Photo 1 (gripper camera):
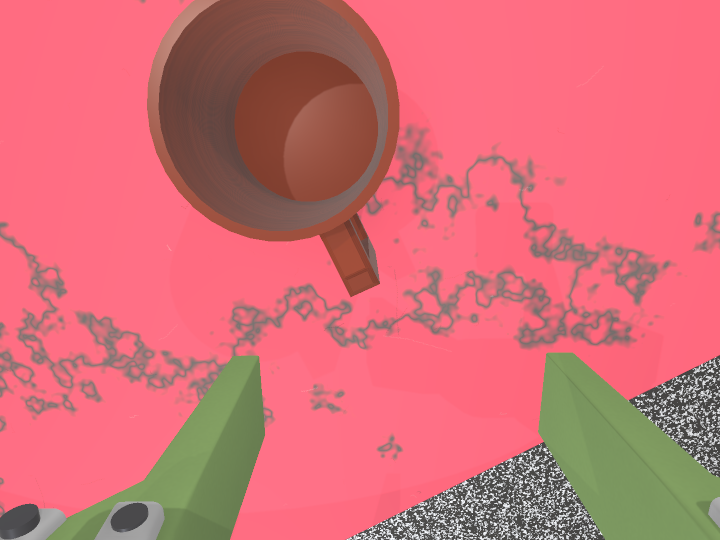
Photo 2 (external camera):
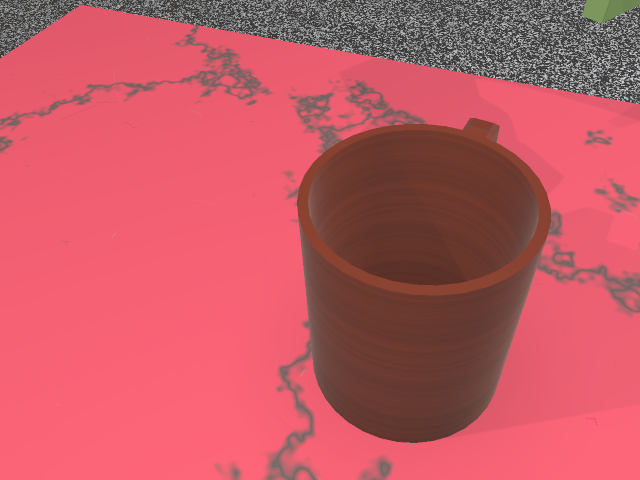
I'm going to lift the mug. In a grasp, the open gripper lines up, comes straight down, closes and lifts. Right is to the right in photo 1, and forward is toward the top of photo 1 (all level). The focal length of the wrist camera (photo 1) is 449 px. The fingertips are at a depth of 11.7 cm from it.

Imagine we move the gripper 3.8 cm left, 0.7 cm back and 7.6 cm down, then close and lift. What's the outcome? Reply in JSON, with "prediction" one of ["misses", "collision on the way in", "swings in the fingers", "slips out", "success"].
{"prediction": "misses"}

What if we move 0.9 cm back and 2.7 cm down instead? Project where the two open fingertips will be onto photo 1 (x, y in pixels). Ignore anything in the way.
(281, 376) and (506, 374)

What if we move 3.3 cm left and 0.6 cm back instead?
(139, 417) and (414, 415)

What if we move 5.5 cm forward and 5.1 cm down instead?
(285, 172) and (500, 169)

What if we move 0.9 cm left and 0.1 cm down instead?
(229, 394) and (506, 391)
